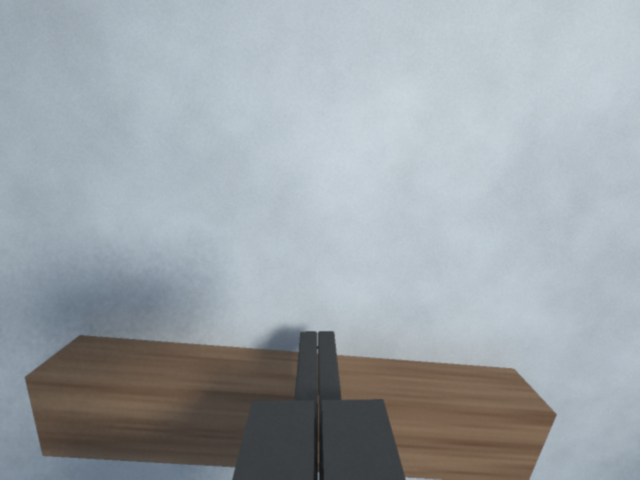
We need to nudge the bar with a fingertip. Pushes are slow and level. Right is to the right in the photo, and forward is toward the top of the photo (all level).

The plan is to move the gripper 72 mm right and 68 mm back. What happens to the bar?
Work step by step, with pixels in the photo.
The push goes from (317, 340) to (462, 457).
In the photo, it goes mostly right.
The center of mass is at (299, 408). Projected to the push's height, it's at (298, 421).
The push's line passes above the center of mass.
Pushing right, above the center of mass, turns it clockwise.
Answer: It slides, and turns clockwise by about 15° (seen from above).
